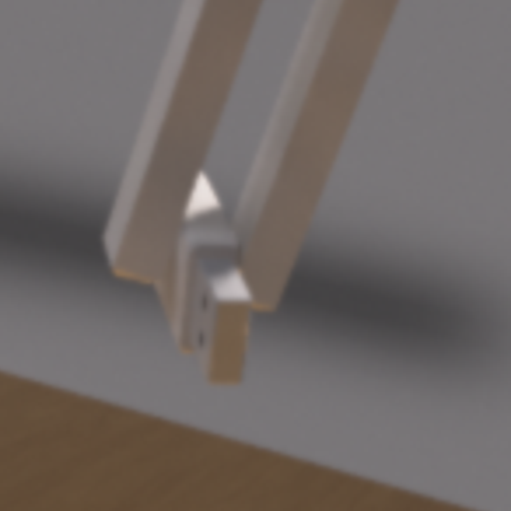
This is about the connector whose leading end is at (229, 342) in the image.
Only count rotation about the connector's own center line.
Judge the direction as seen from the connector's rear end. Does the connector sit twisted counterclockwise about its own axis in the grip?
No

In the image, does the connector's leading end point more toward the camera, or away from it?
Toward

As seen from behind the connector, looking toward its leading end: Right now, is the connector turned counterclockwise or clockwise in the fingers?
Clockwise

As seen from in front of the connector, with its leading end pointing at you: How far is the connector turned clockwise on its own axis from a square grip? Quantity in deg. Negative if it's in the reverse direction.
-14
